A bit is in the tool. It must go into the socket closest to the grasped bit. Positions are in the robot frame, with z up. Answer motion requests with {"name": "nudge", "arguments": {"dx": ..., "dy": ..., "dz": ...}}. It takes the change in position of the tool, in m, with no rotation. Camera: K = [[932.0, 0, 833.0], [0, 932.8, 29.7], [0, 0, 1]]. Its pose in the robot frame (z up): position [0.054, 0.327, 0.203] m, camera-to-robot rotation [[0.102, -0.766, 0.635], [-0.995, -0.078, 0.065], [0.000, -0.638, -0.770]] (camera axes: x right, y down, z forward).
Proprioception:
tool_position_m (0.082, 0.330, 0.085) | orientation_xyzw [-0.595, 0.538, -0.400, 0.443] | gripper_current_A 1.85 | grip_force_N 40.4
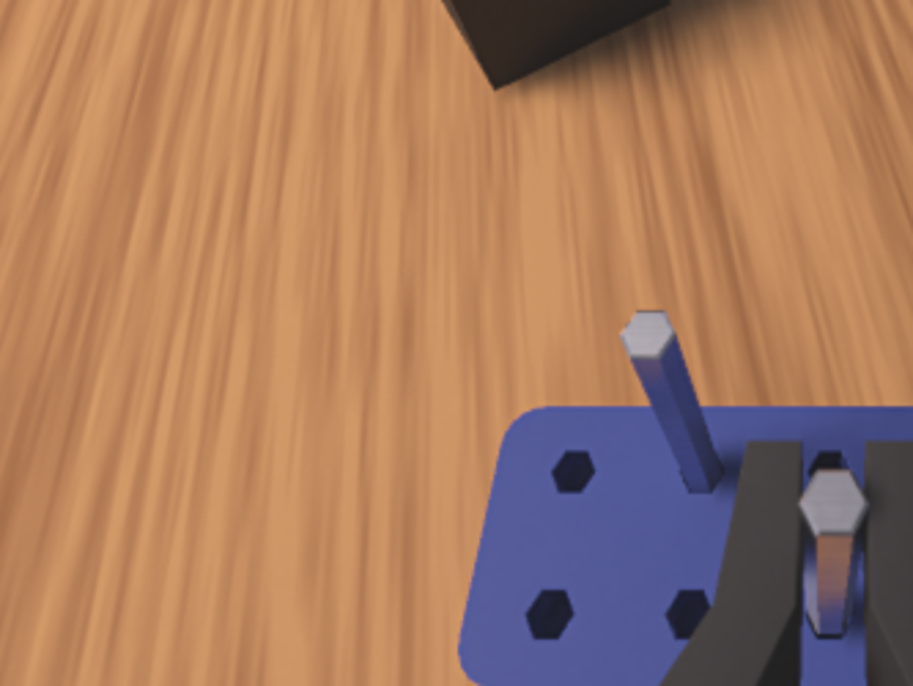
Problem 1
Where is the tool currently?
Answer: (0.082, 0.330, 0.085)
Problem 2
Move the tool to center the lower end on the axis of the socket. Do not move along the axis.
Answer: {"name": "nudge", "arguments": {"dx": 0.000, "dy": 0.000, "dz": 0.000}}
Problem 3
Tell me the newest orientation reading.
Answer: [-0.595, 0.538, -0.400, 0.443]
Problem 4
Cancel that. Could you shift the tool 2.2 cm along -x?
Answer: {"name": "nudge", "arguments": {"dx": -0.022, "dy": 0.000, "dz": 0.000}}
